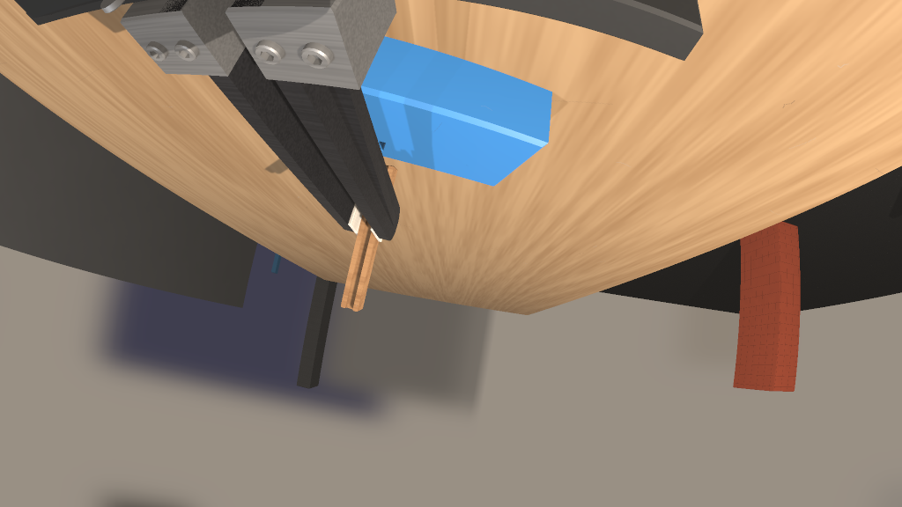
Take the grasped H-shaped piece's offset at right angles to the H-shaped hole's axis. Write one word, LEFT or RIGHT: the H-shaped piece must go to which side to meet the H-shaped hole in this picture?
LEFT
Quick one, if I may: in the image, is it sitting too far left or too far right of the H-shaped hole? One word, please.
right
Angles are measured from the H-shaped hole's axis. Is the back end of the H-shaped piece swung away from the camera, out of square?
Yes
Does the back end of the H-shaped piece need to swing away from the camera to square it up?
No
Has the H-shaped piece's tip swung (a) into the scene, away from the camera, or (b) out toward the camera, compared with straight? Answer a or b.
b
